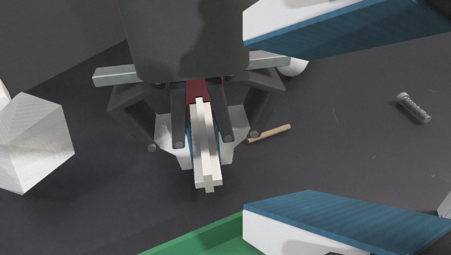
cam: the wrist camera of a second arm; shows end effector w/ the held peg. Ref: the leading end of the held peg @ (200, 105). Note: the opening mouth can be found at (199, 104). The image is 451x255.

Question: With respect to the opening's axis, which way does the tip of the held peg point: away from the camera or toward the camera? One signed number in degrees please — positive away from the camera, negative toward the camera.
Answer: 0
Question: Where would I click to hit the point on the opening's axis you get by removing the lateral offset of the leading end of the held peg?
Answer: (200, 105)
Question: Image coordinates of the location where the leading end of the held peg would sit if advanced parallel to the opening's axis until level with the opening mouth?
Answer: (199, 104)
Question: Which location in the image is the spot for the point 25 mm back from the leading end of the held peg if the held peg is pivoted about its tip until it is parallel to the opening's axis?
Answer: (202, 126)
